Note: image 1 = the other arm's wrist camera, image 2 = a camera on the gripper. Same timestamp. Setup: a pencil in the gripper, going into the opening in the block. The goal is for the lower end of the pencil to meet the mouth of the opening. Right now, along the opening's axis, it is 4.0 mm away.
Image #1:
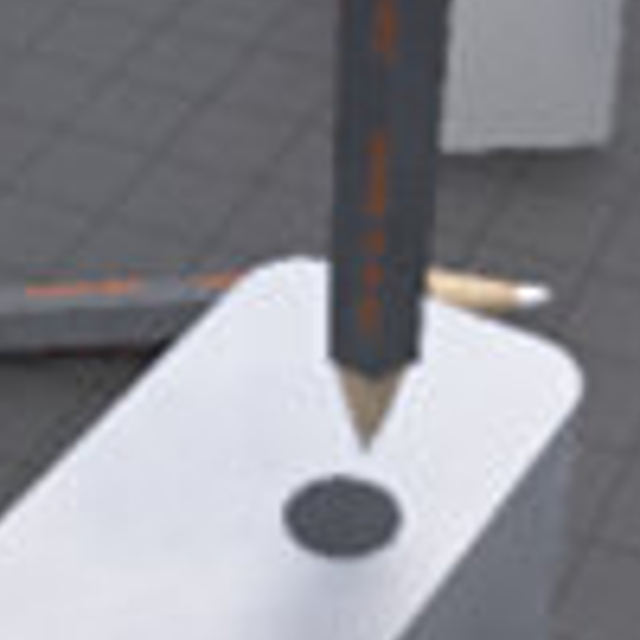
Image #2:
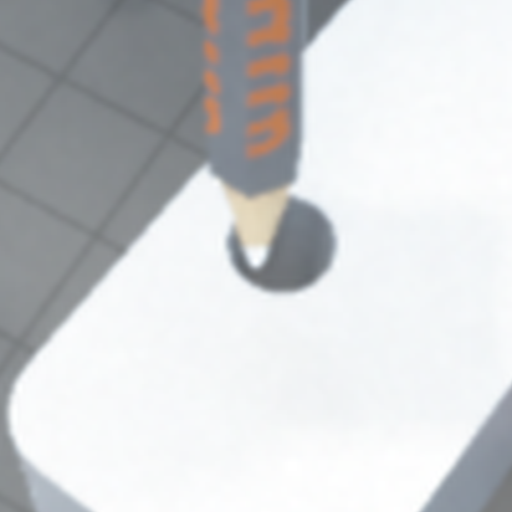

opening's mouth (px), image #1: (342, 516)
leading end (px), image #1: (365, 451)
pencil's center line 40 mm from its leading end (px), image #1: (386, 129)
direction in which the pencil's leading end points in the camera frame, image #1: [0.05, 0.63, 0.78]
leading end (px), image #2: (255, 262)
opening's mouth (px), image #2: (281, 243)
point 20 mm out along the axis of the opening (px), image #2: (282, 142)
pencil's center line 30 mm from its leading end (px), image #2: (255, 48)
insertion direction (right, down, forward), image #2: [0.01, 0.55, 0.83]
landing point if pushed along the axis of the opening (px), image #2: (256, 280)
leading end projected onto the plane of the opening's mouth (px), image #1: (364, 484)
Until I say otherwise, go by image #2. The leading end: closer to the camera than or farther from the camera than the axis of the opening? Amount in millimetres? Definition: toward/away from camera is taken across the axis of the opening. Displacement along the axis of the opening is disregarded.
closer, 4.0 mm
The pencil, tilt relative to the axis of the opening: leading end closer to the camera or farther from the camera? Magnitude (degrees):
closer, 10.4°
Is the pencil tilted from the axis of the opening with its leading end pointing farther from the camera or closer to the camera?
closer
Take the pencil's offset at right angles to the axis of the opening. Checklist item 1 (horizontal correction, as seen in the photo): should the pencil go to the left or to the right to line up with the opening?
Right
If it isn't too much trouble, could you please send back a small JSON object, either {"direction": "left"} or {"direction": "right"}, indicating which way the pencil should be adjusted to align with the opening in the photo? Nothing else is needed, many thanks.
{"direction": "right"}
